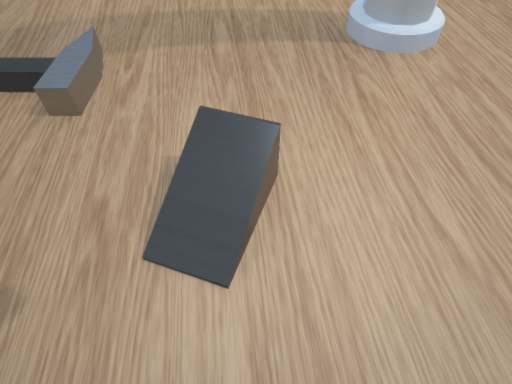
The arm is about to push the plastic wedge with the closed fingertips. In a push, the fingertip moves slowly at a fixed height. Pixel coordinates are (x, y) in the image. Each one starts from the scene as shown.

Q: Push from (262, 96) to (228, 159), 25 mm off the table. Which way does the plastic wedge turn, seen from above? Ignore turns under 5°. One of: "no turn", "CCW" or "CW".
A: no turn

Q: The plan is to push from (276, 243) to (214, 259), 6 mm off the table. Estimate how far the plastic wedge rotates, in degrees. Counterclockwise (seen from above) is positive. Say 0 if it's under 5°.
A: -19

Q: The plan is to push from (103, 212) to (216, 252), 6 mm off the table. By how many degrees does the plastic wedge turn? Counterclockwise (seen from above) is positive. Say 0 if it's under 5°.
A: 46

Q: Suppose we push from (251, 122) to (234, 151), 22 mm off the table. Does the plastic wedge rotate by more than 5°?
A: No.
